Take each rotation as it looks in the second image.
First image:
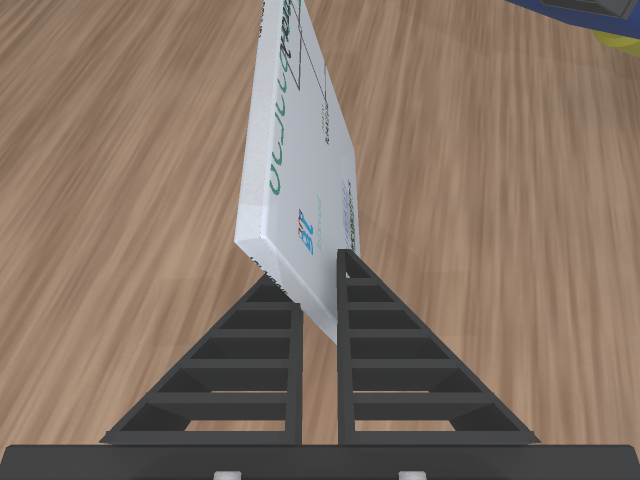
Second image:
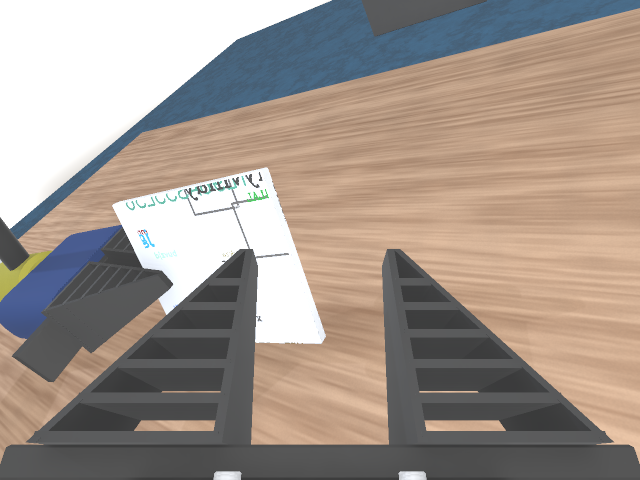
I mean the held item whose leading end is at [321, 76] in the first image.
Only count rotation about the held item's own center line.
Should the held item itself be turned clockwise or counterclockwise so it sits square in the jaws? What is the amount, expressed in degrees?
17 degrees counterclockwise
